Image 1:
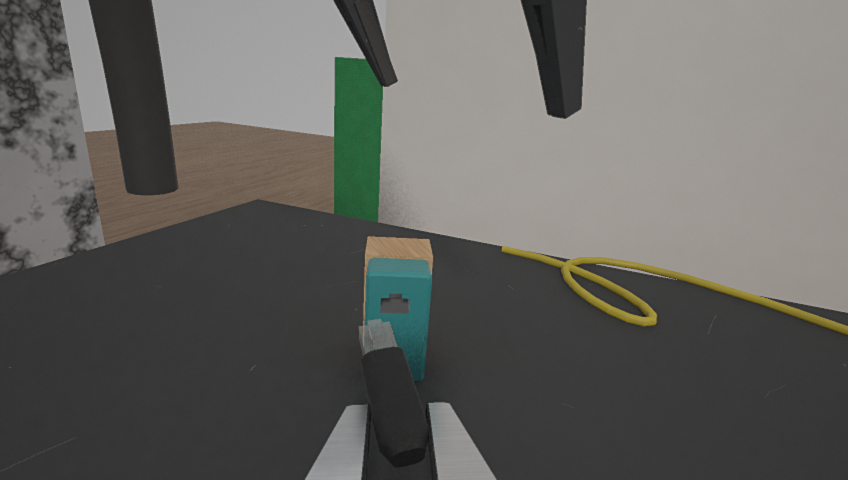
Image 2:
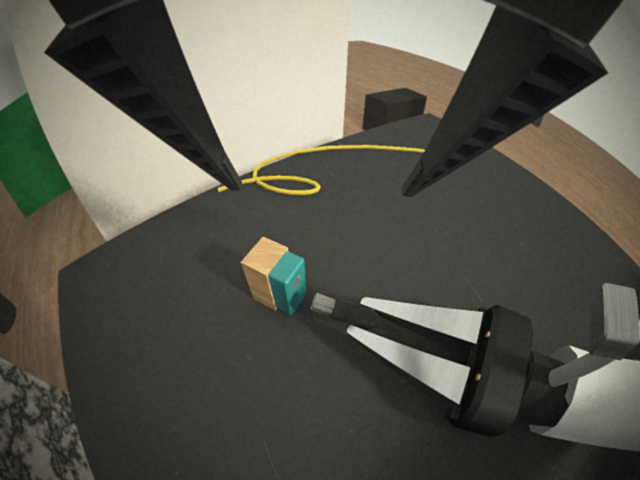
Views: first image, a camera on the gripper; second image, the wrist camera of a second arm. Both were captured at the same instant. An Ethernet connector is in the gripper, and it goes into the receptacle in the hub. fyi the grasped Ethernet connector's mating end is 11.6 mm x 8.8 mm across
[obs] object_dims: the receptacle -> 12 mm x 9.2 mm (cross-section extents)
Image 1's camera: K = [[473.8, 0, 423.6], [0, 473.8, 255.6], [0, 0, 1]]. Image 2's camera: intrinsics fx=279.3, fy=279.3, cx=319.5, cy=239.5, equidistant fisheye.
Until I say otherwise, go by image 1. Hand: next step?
Tilt the Ethernet connector's back end 14 deg left and 17 deg closer to the camera, pivoting on its tip. Twist it 3 deg clockwise, as seen from its back end. Shift the Ethernet connector 7.9 mm right. Then push it straight in.
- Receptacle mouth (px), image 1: (395, 305)
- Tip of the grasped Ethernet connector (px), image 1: (374, 329)
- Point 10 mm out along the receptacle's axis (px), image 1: (395, 317)
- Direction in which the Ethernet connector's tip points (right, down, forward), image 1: [-0.28, -0.61, 0.75]
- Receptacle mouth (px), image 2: (296, 282)
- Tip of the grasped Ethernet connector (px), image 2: (313, 301)
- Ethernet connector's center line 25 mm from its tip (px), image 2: (344, 312)
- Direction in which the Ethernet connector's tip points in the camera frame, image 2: [-0.93, -0.36, -0.07]
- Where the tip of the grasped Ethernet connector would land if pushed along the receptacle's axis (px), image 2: (291, 290)
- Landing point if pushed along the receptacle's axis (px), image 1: (375, 305)
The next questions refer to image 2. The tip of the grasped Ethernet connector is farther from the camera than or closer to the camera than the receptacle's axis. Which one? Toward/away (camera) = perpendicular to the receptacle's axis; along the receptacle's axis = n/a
Closer
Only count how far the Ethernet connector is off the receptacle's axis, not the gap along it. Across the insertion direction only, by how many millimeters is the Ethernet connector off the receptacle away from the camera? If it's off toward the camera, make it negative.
-3.4 mm
